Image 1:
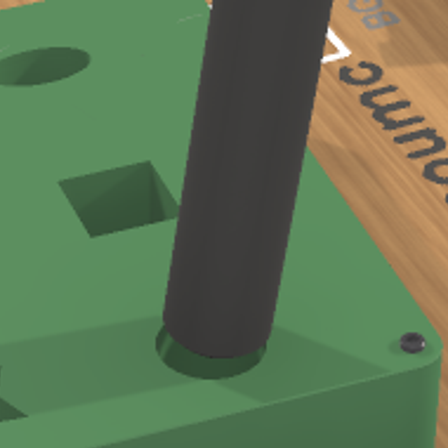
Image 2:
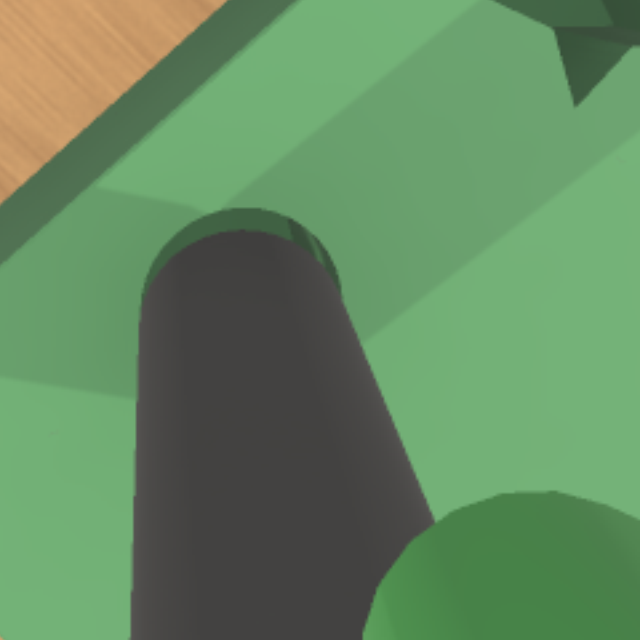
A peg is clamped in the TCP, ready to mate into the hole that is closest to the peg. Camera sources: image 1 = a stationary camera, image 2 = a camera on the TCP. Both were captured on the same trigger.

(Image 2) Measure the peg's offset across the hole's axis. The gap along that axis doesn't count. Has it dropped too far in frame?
Yes
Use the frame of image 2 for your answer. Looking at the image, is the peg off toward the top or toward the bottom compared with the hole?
It's off toward the bottom of the image.
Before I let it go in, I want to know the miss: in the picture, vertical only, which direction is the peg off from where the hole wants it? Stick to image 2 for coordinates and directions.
Down
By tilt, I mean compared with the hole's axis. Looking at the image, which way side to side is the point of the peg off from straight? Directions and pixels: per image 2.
Right
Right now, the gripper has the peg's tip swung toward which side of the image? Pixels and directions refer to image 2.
Right
